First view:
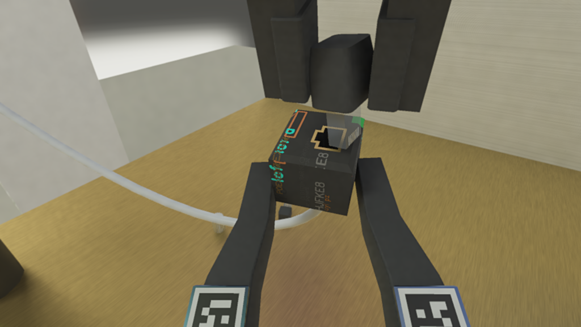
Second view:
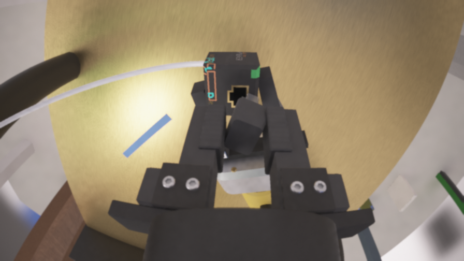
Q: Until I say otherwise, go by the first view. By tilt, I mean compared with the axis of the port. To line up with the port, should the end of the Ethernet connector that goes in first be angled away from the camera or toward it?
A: away
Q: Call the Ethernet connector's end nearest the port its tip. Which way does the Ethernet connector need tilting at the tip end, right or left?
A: Left
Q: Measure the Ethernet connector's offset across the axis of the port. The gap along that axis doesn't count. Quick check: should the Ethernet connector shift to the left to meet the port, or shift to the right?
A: It should shift to the left.
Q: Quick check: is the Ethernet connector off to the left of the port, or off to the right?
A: It's off to the right.
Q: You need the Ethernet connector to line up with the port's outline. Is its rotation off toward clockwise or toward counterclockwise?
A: It's off toward clockwise.
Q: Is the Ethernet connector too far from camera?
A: No
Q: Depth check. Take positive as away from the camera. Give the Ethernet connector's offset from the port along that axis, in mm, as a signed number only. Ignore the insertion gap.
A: -4
